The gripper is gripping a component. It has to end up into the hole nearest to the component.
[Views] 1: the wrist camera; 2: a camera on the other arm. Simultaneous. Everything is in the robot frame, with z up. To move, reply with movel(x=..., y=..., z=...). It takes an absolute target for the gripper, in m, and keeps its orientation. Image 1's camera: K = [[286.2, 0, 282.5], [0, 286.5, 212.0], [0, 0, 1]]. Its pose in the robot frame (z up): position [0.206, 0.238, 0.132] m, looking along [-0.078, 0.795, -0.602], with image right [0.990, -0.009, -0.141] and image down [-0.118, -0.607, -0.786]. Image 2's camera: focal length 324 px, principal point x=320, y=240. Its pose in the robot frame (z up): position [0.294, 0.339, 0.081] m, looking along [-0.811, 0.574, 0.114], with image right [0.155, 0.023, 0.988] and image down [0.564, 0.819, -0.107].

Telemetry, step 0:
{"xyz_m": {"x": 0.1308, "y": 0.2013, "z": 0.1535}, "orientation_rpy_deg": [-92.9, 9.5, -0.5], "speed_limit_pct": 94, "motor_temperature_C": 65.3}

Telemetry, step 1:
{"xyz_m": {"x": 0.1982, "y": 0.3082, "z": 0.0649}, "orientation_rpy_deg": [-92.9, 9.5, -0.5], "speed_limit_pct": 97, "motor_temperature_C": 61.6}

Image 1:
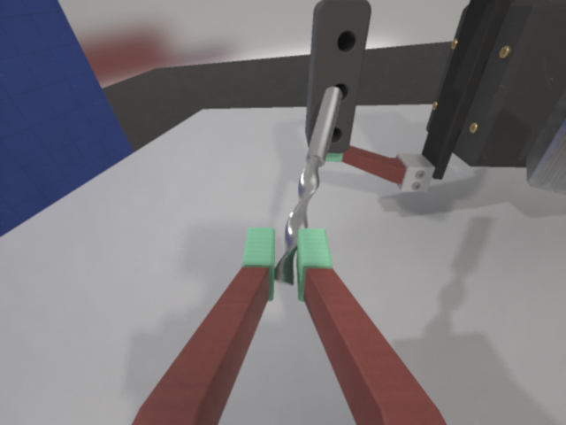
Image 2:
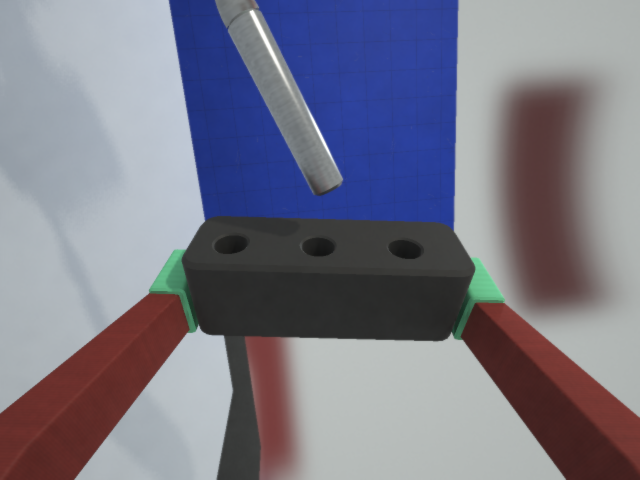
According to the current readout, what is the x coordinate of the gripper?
0.1982 m
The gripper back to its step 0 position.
movel(x=0.1308, y=0.2013, z=0.1535)
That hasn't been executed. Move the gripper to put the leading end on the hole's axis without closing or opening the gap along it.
movel(x=0.2030, y=0.3080, z=0.0617)
